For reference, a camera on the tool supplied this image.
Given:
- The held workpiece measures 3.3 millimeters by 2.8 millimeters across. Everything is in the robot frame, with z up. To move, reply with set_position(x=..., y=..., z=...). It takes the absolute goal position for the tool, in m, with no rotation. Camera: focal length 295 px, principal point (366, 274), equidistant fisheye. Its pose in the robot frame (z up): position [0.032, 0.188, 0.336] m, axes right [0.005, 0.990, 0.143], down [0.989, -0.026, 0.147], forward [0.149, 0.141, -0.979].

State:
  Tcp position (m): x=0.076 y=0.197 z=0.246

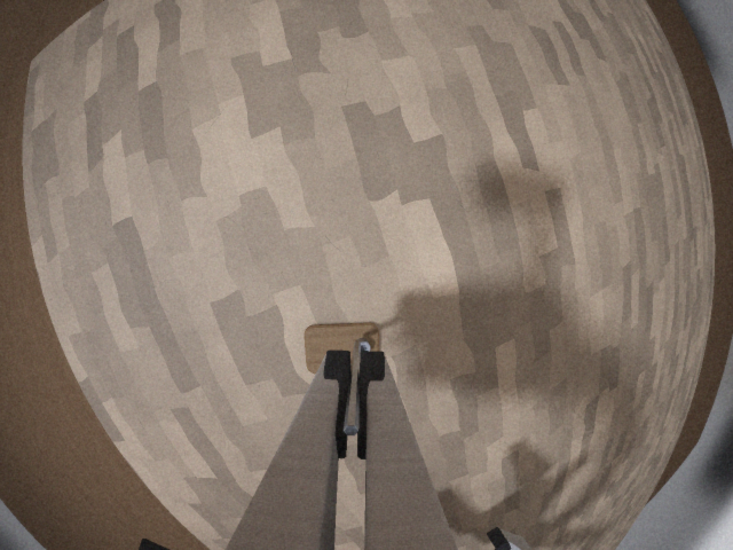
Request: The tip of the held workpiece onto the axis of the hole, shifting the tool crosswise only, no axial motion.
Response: set_position(x=0.080, y=0.200, z=0.246)
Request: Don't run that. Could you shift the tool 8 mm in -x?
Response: set_position(x=0.068, y=0.197, z=0.246)
